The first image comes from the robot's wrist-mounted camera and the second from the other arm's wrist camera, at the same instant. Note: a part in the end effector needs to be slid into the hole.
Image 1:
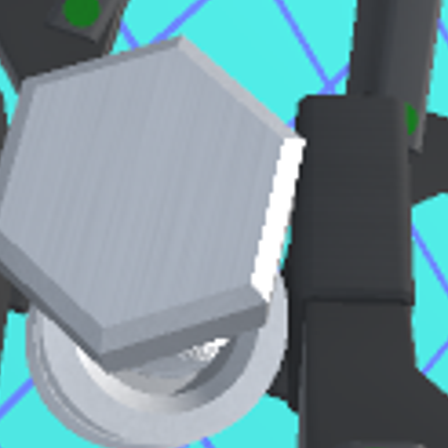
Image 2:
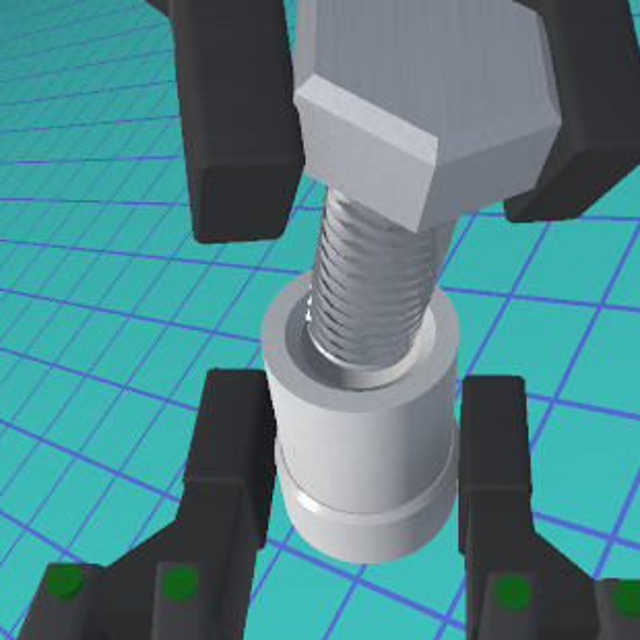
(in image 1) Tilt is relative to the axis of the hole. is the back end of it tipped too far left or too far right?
left

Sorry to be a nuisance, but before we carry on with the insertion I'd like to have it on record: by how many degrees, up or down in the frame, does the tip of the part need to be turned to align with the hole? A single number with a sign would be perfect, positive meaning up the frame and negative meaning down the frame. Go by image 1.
+9°

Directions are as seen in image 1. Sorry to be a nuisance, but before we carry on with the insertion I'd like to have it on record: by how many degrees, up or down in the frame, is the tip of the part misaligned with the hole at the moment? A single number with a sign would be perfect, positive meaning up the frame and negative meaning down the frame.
-9°
